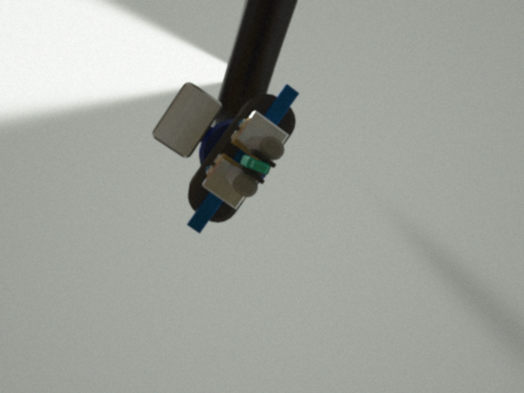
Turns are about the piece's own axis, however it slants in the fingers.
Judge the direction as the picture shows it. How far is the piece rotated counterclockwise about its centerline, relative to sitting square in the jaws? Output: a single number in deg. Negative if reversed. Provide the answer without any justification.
13.6
